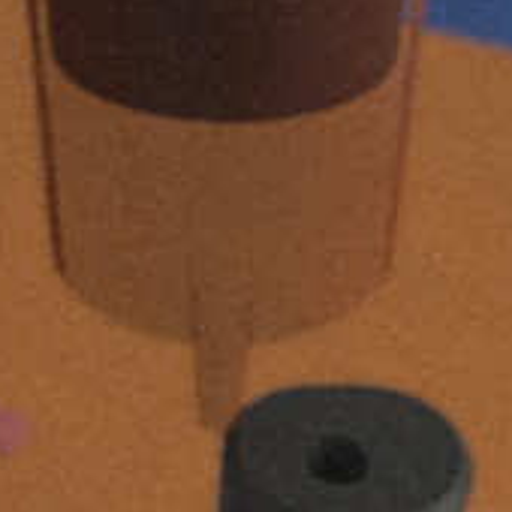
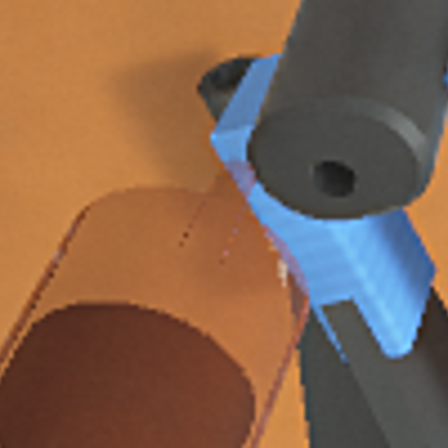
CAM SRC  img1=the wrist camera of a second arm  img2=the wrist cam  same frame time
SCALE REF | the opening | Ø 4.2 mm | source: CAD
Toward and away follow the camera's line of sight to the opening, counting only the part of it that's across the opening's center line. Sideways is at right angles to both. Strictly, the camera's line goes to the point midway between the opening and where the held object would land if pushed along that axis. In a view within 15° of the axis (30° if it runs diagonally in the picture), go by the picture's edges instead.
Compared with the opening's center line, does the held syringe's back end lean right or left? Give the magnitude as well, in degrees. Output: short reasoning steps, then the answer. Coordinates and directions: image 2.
Leading end at (240, 171)
30 mm back along its center line: (129, 405)
If it were straight, that would be at (147, 413)
The difference has a component of 19.9 px left
At about 14.05 px/mm, that's 19.9 / 14.05 = 1.4 mm
Its back end leans asin(1.4 / 30) = 3° that way, so its leading end points right
Answer: 3 degrees left
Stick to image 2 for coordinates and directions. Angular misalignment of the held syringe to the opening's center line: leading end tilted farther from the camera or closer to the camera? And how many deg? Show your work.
If it were straight, the held syringe would be seen about 42° from end-on
It's seen about 41° from end-on
Its back end leans 42 - 41 = 1° closer to the camera, so its leading end points farther from the camera
Answer: 1 degree farther
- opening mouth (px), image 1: (337, 459)
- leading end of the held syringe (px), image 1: (219, 418)
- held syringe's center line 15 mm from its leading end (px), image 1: (222, 233)
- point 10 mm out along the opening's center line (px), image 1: (357, 347)
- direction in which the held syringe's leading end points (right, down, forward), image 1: [0.03, 0.62, 0.79]
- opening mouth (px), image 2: (334, 179)
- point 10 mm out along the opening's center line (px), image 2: (311, 252)
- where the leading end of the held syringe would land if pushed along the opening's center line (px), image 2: (240, 170)
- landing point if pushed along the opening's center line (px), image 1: (219, 420)
